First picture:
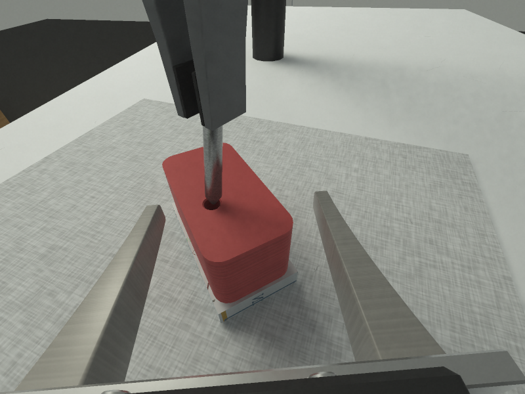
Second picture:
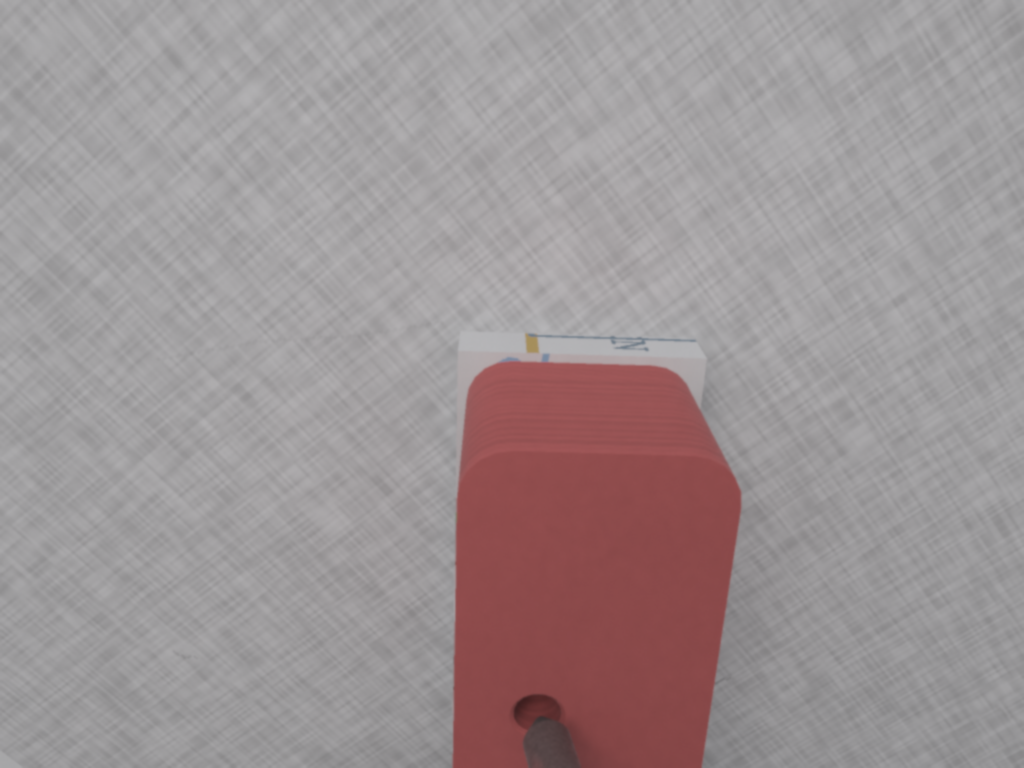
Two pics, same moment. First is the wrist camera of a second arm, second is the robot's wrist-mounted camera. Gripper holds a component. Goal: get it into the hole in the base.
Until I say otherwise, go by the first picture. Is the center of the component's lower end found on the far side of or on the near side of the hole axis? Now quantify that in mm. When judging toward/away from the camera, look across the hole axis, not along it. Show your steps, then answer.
The first picture: leading end at [213, 203], hole at [212, 203]
The second picture: leading end at [540, 721], hole at [537, 716]
Let g be the gap along the axis, d the offset away from the first picture's camera, and s the offset to the right in the first picture
s ≈ 0.8 mm
In the first picture it looks -0.2 mm out along the axis: 0.72 g + 0.7 d = -0.2
In the second picture it looks 0.8 mm out along the axis: 0.68 g - 0.69 d + 0.23 s = 0.8
Solving: g = 0.3 mm, d = -0.6 mm
Answer: 0.6 mm to the near side
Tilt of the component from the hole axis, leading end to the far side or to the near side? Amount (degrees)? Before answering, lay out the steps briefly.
Leading end at [213, 203]
30 mm back along its center line: [213, 150]
If it were straight, that would be at [204, 154]
The difference has a component of 3.9 px to the far side
At about 1.27 px/mm, that's 3.9 / 1.27 = 3.1 mm
Its back end leans asin(3.1 / 30) = 6° that way, so its leading end points to the near side
Answer: 6 deg to the near side
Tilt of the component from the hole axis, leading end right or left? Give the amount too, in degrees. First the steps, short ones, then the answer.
Leading end at [213, 203]
30 mm back along its center line: [213, 150]
If it were straight, that would be at [204, 154]
The difference has a component of 9.6 px right
At about 2.3 px/mm, that's 9.6 / 2.3 = 4.2 mm
Its back end leans asin(4.2 / 30) = 8° that way, so its leading end points left
Answer: 8 deg left
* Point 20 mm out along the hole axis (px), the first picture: [206, 172]
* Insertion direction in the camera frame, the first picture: [0.01, 0.72, 0.69]
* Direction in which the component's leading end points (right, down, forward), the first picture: [-0.10, 0.81, 0.58]
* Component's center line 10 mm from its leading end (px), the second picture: [552, 760]
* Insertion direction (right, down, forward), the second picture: [-0.01, -0.37, 0.93]
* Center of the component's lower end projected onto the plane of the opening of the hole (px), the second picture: [540, 719]
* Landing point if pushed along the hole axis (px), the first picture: [213, 203]
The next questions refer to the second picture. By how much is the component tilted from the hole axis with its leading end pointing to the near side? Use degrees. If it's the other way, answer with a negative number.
-3
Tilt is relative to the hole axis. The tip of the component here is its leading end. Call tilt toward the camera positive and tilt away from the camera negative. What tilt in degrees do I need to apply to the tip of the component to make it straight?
+3°
